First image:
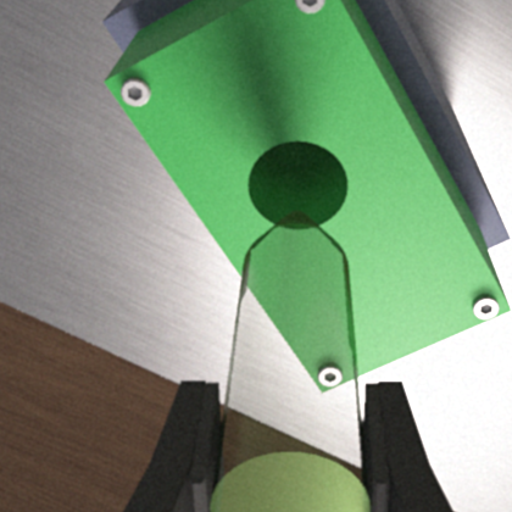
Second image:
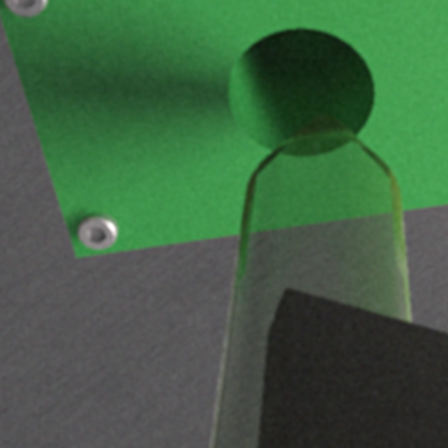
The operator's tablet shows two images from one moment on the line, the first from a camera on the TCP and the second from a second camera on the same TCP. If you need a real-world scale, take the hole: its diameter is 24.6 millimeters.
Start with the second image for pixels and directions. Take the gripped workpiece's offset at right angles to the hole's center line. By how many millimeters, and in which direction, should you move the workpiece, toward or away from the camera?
1.4 mm toward the camera

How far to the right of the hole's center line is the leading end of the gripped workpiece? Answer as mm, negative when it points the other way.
4.1

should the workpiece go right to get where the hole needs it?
no

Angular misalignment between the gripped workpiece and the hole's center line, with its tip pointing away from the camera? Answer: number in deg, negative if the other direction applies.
0.0
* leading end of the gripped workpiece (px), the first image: (297, 221)
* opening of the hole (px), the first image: (298, 186)
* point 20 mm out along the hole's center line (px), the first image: (297, 229)
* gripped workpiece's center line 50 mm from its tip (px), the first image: (293, 368)
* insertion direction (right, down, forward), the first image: [0.00, -0.38, 0.92]
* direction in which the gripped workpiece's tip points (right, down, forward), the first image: [0.00, -0.38, 0.92]
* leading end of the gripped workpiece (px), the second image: (325, 130)
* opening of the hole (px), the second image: (301, 93)
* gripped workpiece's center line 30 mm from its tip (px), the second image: (321, 244)
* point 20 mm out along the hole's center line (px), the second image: (297, 159)
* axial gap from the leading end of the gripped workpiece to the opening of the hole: 9.0 mm
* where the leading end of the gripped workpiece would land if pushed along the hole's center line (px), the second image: (325, 102)
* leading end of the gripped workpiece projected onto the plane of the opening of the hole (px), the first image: (297, 202)

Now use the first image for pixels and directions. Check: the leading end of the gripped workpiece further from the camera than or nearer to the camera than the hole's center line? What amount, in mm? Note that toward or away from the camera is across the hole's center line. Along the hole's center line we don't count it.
further, 4.3 mm

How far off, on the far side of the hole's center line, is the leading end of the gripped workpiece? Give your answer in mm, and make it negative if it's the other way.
4.3
